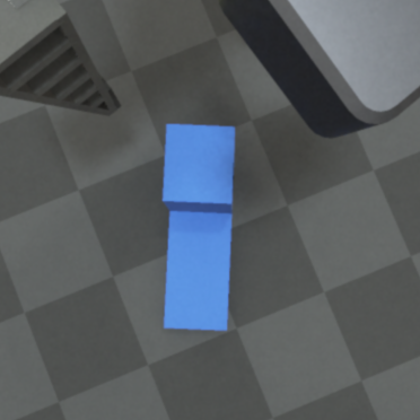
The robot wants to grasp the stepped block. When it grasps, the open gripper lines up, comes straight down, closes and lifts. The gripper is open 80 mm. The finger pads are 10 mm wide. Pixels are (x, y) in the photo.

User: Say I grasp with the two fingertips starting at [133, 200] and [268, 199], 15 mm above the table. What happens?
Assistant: It's held firmly, and lifts cleanly.
